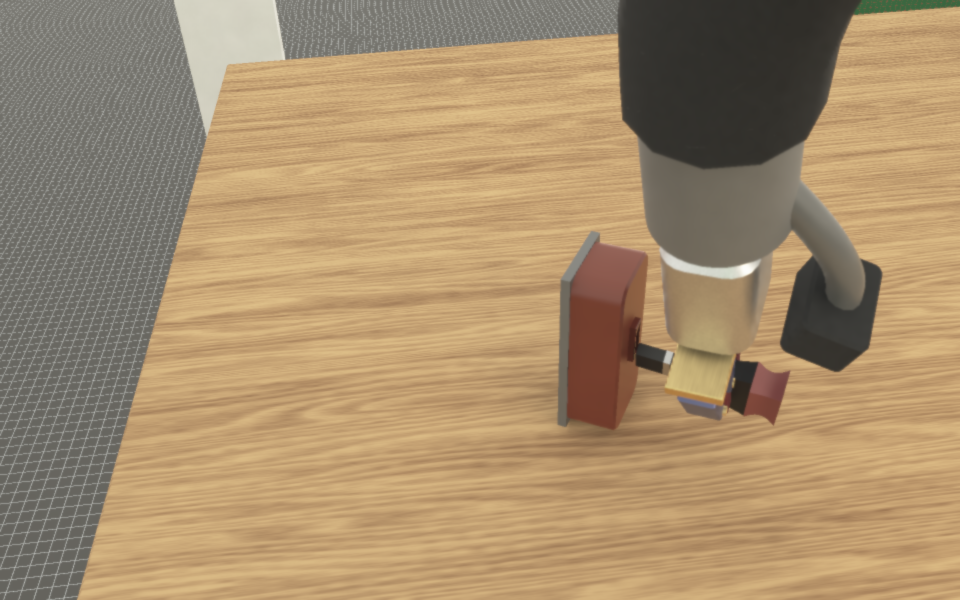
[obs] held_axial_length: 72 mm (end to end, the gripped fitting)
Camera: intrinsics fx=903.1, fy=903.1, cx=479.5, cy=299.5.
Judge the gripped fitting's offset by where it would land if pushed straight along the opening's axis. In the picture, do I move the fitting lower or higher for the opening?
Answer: Move it higher in the picture.
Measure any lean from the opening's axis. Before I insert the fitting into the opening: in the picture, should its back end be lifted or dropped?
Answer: Lifted
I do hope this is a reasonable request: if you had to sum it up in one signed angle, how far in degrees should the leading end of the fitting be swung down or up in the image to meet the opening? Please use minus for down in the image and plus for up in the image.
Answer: -3°
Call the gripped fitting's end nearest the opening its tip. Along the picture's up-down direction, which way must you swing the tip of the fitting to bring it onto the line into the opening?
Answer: Downward
